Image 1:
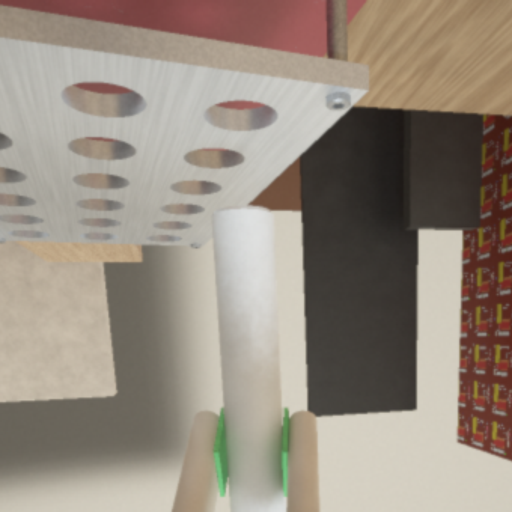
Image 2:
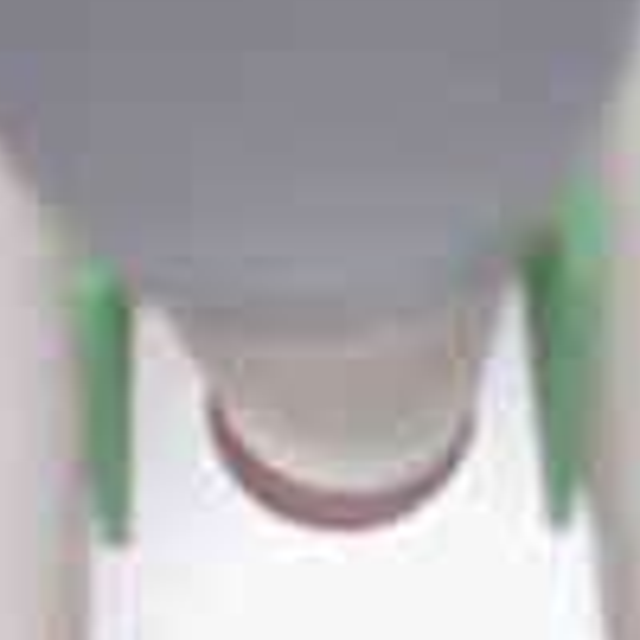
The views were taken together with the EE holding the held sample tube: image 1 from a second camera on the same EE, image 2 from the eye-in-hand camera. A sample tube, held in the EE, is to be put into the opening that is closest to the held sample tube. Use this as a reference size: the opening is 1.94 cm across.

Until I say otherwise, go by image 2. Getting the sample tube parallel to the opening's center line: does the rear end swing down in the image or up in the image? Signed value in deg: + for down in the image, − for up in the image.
0.0
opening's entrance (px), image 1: (241, 116)
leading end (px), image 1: (242, 212)
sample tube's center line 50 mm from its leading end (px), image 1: (252, 395)
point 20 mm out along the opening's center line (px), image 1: (245, 198)
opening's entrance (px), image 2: (341, 401)
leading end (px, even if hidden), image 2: (350, 356)
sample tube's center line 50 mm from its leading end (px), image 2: (333, 243)
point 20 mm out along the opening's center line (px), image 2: (336, 372)
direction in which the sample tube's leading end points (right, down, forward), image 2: [0.07, 0.06, 1.00]
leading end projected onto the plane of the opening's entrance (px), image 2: (355, 391)
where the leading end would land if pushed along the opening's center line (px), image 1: (237, 117)
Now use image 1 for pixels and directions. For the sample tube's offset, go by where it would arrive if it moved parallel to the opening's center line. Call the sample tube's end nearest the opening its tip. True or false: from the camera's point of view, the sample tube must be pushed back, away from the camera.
False
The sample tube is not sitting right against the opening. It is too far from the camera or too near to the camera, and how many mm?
Too far from the camera, by 0.8 mm.
